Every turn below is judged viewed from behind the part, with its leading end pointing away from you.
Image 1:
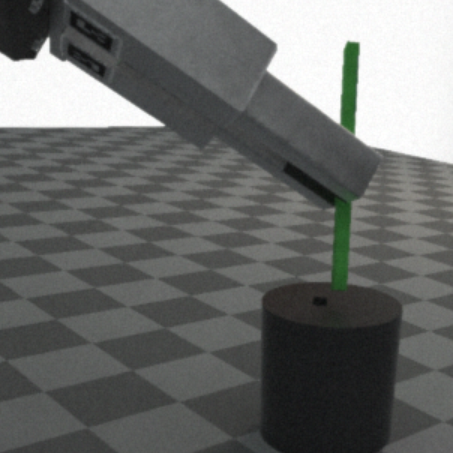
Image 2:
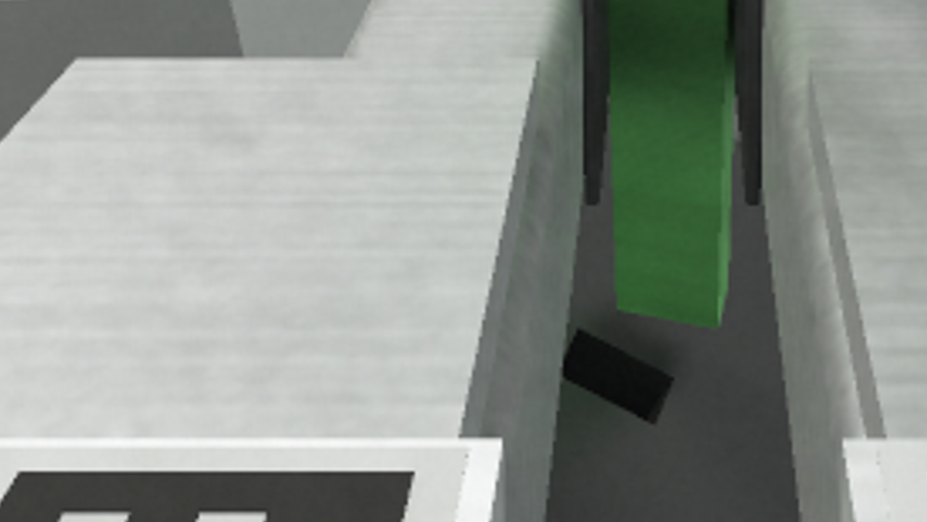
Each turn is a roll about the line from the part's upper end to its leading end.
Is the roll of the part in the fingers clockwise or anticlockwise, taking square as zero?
clockwise
